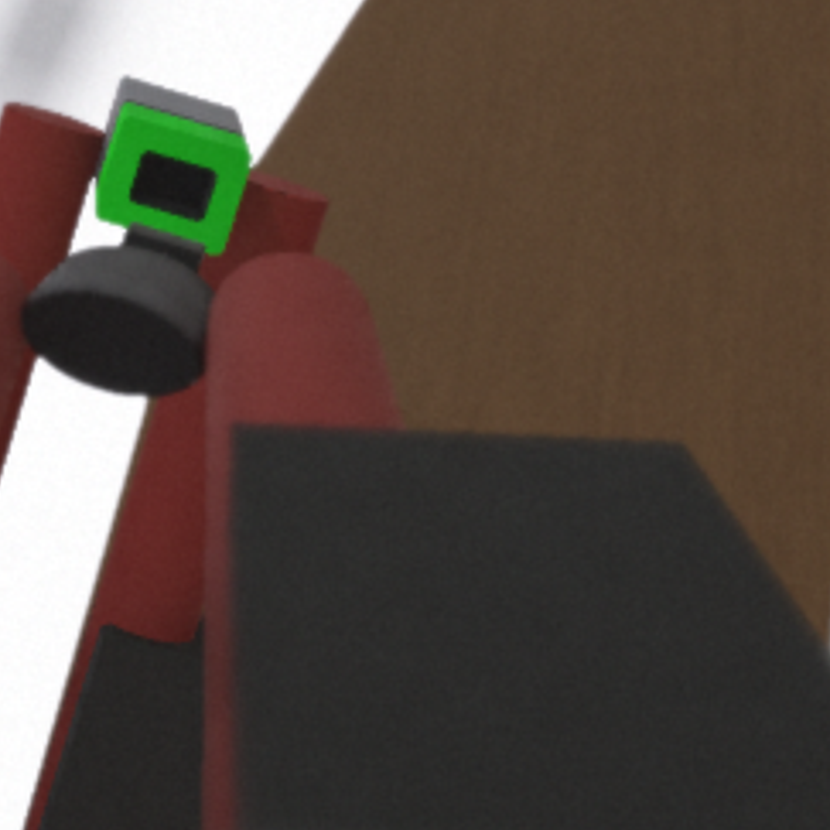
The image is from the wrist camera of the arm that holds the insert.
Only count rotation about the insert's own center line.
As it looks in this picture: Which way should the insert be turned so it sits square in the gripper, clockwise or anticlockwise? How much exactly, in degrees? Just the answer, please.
anticlockwise, 15.0°
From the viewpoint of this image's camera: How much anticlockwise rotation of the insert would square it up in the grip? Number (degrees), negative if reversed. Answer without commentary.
15.0
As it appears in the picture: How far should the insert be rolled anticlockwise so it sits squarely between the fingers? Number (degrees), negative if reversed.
15.0
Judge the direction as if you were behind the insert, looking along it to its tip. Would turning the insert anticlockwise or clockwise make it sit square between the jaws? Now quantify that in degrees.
anticlockwise, 15.0°
